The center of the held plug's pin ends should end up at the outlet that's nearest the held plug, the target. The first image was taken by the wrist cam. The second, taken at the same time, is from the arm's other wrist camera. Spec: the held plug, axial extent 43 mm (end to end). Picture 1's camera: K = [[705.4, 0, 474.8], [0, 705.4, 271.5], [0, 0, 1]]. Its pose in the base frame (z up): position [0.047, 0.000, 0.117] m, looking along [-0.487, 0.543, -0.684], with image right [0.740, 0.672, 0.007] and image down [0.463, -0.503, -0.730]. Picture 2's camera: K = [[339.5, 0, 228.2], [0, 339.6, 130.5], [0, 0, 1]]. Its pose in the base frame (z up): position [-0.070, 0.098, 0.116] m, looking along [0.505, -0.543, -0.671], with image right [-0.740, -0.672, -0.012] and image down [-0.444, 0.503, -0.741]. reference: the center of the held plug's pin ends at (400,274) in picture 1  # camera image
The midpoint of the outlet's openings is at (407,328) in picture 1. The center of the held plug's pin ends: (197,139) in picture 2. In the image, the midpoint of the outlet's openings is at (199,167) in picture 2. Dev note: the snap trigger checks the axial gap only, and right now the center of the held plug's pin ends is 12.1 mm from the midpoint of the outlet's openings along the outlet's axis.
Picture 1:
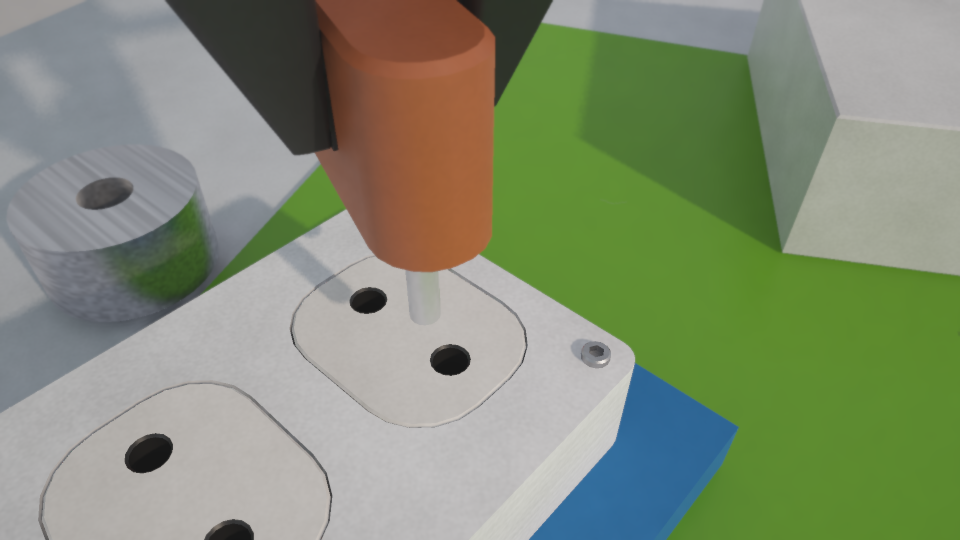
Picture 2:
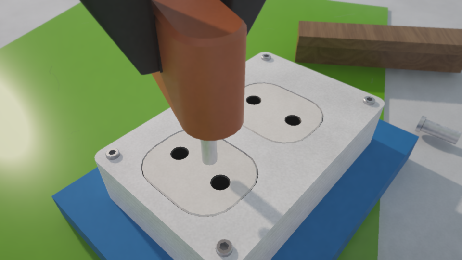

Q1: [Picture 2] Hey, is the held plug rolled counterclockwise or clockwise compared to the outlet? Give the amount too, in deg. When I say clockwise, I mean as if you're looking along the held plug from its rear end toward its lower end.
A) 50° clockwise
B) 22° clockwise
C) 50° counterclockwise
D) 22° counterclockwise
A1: B
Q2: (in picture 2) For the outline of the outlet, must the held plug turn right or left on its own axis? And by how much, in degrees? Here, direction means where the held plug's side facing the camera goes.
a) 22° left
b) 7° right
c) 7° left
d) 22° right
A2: d
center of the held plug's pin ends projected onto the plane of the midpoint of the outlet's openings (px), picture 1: (405,329)
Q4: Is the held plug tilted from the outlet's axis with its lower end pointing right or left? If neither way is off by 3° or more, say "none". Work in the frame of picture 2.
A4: none
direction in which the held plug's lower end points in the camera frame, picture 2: [0.00, 0.74, 0.68]
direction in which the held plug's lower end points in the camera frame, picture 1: [0.00, 0.74, 0.68]
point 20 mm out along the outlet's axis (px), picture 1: (399,233)
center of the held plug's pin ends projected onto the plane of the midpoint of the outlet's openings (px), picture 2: (200,166)
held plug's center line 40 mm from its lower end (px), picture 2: (185,10)
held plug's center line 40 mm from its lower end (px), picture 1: (373,10)
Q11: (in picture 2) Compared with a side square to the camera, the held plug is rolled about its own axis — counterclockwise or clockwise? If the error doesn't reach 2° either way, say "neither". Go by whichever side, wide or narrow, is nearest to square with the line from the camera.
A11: counterclockwise
